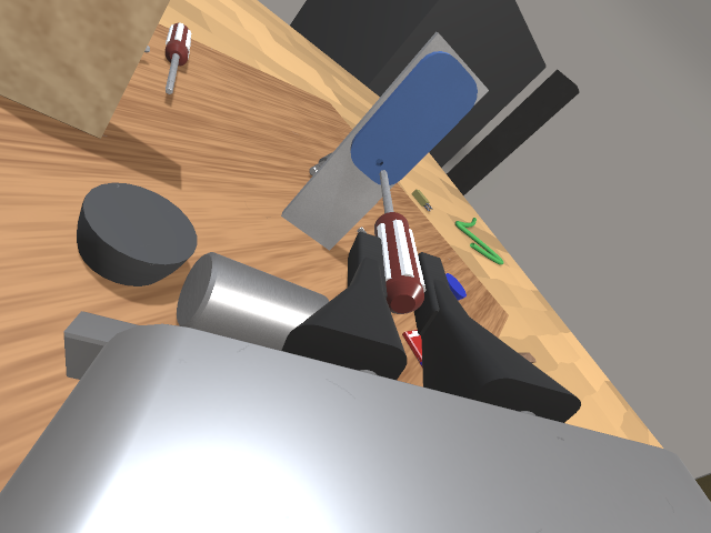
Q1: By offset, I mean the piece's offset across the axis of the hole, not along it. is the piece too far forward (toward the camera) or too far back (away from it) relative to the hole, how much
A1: too far back, 4.0 mm
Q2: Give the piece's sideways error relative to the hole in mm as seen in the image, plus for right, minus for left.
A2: +1.2 mm
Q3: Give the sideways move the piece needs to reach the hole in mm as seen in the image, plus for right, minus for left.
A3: -1.2 mm
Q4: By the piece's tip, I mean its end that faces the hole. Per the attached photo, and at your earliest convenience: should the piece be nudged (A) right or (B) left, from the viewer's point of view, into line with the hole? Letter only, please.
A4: B
